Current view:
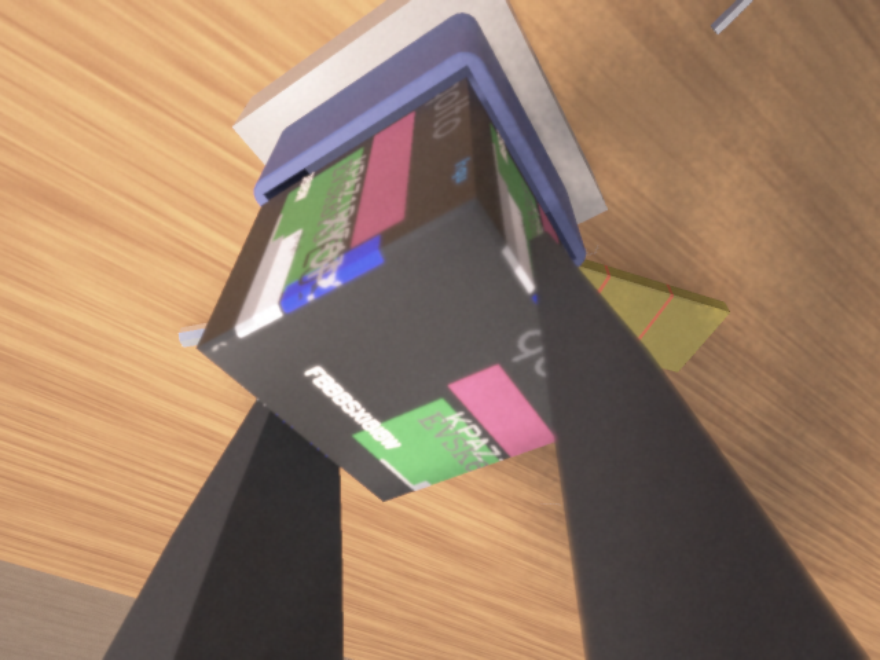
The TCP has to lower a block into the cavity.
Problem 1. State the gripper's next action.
It's lined up and straight, so slide it straight in.
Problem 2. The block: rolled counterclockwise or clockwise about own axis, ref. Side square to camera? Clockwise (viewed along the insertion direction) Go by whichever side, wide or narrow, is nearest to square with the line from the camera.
Counterclockwise
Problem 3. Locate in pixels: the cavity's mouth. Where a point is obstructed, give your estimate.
(426, 227)
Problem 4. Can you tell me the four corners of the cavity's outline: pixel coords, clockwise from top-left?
(262, 194), (467, 64), (577, 258), (396, 342)
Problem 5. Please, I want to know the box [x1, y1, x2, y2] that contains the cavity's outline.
[262, 64, 577, 342]
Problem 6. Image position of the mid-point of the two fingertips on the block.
(422, 323)
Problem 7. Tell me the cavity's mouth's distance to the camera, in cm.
13.9 cm
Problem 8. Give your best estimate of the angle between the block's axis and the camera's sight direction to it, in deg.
33 degrees
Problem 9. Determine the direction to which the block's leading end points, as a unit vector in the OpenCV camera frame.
[0.01, -0.66, 0.75]
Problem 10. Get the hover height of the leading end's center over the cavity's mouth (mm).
3.2 mm
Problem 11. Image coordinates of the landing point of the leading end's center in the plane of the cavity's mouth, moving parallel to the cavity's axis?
(425, 228)
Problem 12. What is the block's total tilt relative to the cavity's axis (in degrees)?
0 degrees
